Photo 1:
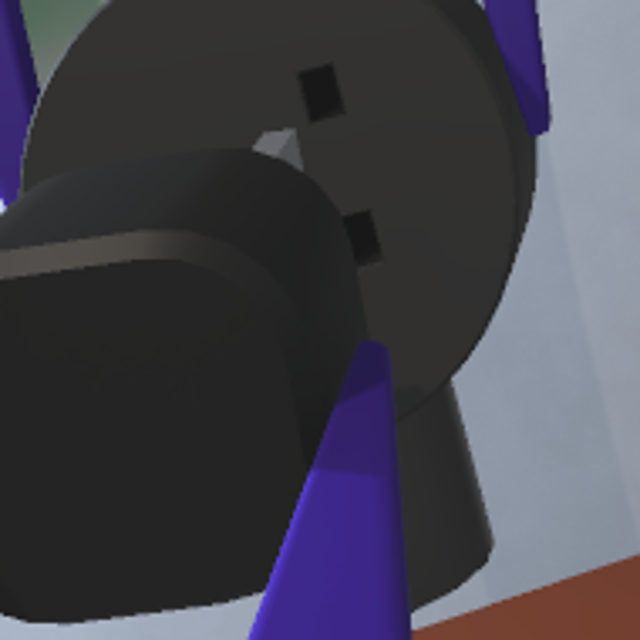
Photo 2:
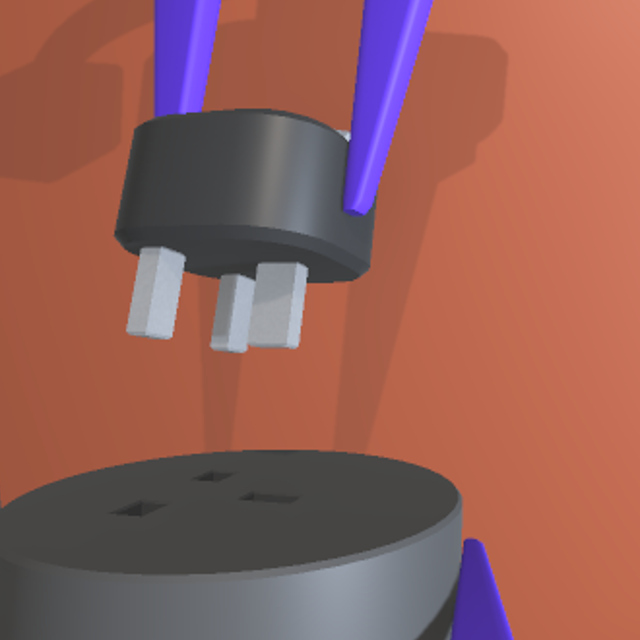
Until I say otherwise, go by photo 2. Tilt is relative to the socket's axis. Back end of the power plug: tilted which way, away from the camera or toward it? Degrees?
Away from the camera, 8°
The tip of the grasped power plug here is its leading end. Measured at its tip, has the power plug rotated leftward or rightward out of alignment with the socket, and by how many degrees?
Leftward, 5°
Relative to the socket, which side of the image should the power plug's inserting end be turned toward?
Right
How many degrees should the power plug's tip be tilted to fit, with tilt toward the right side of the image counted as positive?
5°
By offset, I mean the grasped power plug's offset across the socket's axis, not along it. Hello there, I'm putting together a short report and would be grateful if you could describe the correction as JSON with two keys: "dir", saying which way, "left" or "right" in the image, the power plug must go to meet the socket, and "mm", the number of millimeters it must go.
{"dir": "right", "mm": 0.6}
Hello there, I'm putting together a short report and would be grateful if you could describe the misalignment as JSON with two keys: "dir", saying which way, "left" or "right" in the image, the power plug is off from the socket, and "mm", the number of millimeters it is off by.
{"dir": "left", "mm": 0.6}
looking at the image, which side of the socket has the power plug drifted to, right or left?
left
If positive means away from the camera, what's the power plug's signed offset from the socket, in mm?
+1.9 mm
